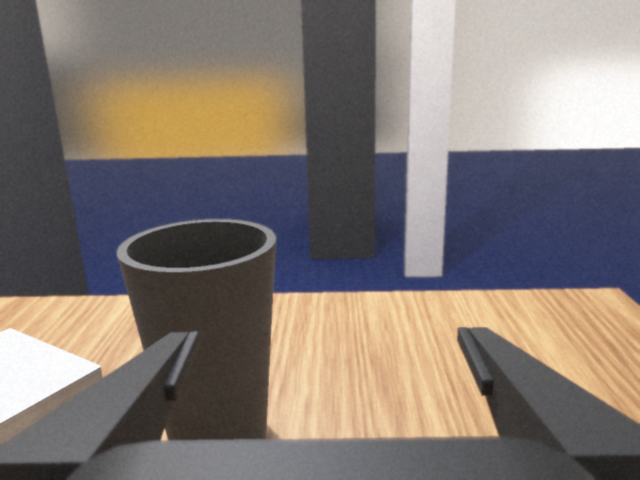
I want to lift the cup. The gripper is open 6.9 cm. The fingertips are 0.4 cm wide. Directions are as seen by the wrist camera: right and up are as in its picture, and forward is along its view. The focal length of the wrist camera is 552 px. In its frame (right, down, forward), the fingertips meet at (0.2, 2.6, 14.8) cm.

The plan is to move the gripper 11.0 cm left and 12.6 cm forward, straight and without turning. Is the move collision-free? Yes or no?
No

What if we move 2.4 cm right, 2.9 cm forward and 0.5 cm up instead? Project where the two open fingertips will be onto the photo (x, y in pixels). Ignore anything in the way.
(295, 307) and (510, 303)

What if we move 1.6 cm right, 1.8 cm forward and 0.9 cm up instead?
(265, 296) and (495, 292)
